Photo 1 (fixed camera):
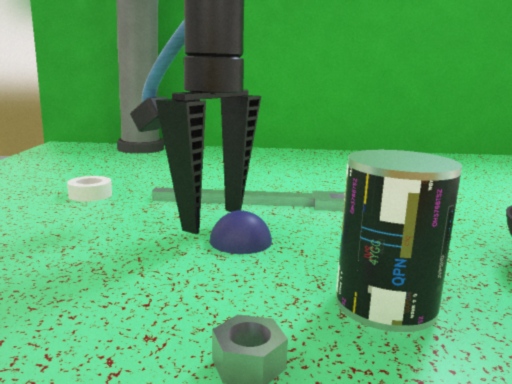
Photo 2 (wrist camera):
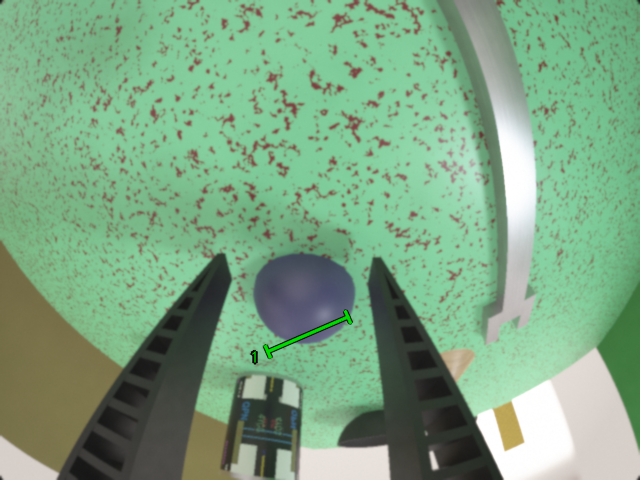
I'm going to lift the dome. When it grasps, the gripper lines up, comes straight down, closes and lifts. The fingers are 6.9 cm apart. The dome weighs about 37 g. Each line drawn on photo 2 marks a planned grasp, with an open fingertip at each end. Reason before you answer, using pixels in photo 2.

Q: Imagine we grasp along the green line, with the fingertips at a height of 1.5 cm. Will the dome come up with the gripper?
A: Open fingertips: (267, 351) and (347, 316)
Way in: a finger hits the dome at (339, 320).
Answer: No.
